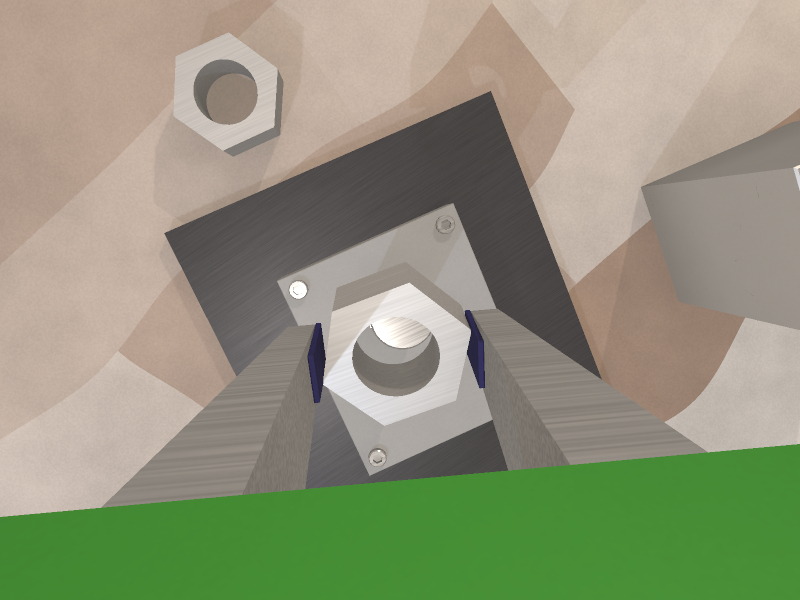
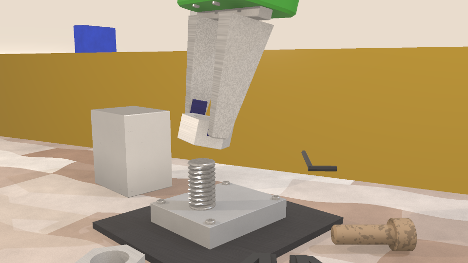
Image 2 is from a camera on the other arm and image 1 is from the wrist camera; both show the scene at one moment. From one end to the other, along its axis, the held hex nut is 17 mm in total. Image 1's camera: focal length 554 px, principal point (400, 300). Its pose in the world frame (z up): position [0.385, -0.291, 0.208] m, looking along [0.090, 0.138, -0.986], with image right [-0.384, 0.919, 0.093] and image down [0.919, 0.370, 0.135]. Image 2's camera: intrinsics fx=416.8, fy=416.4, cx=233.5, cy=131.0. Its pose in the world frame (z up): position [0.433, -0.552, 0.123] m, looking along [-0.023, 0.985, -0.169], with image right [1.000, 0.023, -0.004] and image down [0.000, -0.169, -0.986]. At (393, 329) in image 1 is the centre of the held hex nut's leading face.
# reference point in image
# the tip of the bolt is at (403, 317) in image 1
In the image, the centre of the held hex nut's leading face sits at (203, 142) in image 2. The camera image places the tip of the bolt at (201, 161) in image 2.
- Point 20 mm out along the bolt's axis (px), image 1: (411, 330)
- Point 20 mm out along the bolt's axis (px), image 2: (200, 133)
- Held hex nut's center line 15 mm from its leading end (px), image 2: (208, 121)
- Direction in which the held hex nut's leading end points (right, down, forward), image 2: [-0.21, 0.97, 0.13]
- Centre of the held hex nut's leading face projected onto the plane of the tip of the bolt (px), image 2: (204, 162)
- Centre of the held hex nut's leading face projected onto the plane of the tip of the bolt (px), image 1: (389, 319)
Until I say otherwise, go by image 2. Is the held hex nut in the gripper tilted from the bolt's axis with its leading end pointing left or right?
Left
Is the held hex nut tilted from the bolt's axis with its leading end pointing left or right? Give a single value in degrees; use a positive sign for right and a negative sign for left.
-12
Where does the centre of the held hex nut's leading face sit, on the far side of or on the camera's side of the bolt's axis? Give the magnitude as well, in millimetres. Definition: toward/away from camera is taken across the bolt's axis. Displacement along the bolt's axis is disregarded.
Camera's side, 3.5 mm
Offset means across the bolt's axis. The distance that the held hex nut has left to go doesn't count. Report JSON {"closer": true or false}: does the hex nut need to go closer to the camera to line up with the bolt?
{"closer": false}
